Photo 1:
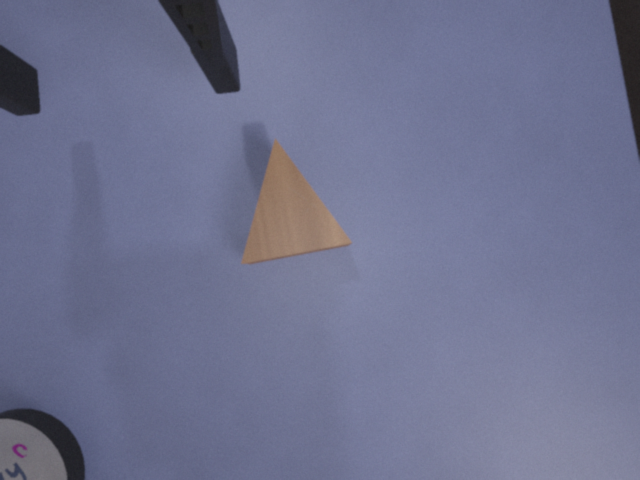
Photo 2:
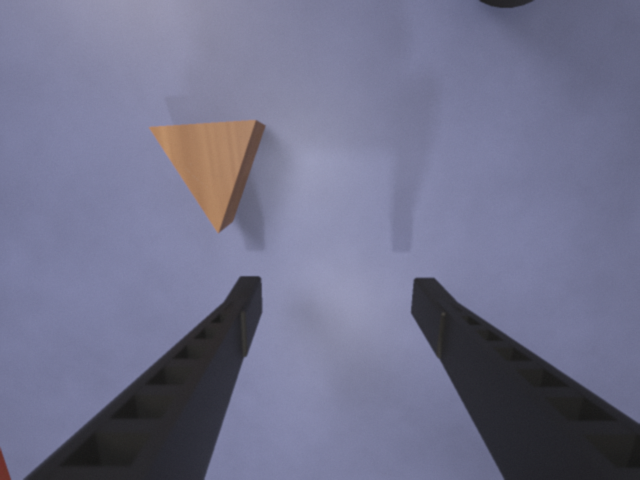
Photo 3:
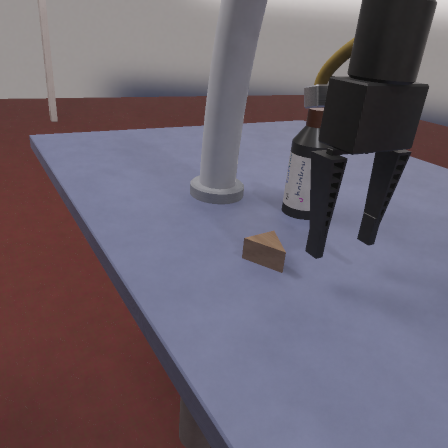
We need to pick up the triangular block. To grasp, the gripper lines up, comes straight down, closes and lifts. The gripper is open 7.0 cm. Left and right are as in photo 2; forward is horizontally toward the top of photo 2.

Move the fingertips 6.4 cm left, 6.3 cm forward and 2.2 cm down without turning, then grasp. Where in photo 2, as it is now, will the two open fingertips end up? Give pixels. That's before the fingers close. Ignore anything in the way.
[130, 155] and [275, 156]

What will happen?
It's held firmly, and lifts cleanly.
